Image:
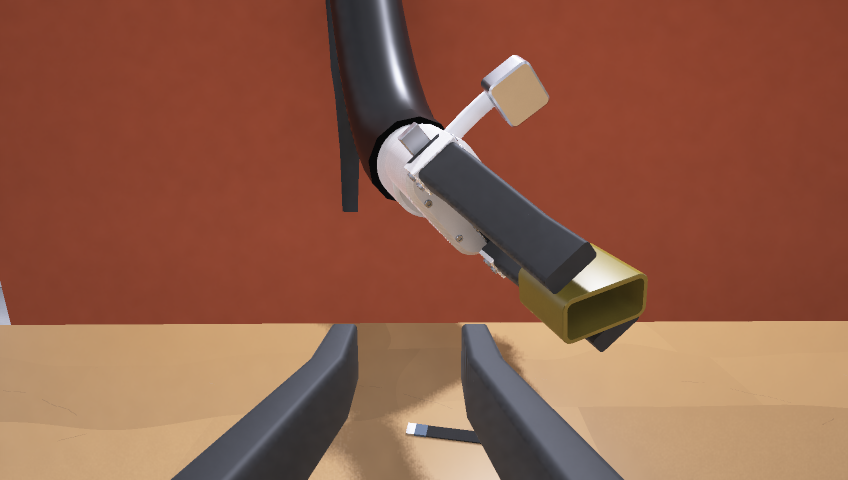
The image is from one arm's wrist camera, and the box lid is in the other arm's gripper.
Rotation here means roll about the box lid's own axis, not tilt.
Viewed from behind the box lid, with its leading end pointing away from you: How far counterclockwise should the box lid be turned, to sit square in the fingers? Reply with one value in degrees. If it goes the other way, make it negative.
-31
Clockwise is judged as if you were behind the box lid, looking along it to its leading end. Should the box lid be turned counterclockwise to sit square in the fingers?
No
